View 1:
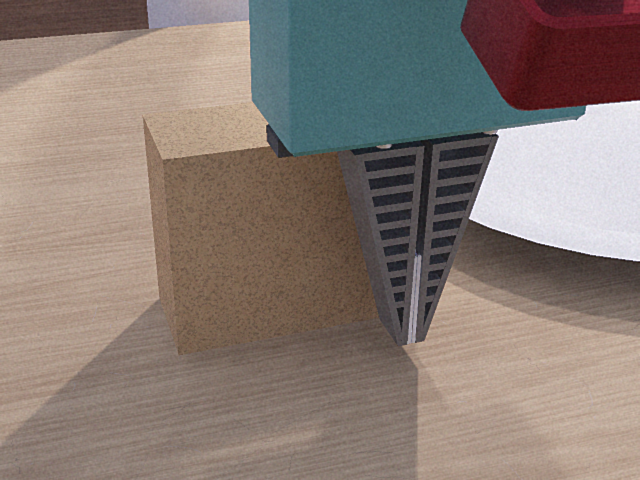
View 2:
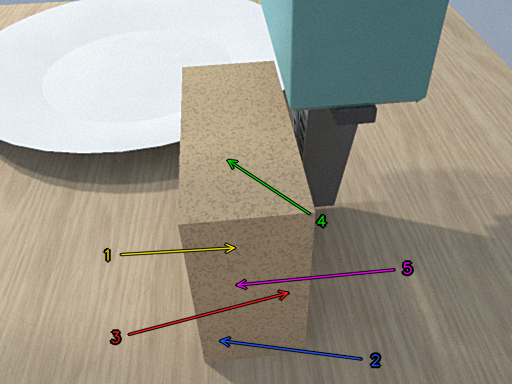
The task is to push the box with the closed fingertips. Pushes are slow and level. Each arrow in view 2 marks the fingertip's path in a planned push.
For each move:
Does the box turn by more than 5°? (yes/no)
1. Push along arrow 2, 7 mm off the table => yes
